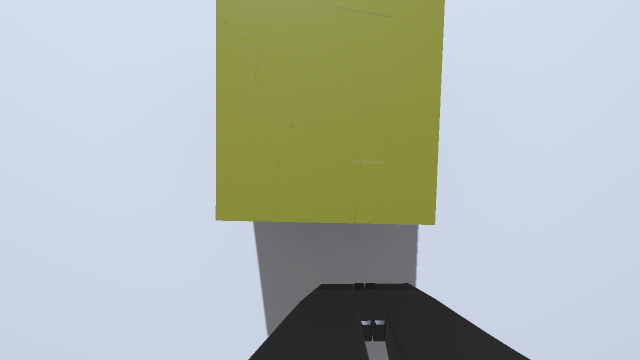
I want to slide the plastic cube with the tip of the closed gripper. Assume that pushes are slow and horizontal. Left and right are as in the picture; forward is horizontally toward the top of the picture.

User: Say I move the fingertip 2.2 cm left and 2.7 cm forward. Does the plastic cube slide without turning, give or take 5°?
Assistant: No.

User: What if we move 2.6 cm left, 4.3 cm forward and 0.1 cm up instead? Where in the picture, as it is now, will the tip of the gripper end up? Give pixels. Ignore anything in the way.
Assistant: [242, 88]

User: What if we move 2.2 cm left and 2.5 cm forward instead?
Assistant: [263, 174]

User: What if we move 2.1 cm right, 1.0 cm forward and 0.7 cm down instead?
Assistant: [451, 237]

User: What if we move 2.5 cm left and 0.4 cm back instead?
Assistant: [250, 310]

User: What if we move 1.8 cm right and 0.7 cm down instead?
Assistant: [437, 280]

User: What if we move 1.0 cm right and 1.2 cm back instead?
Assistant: [408, 345]
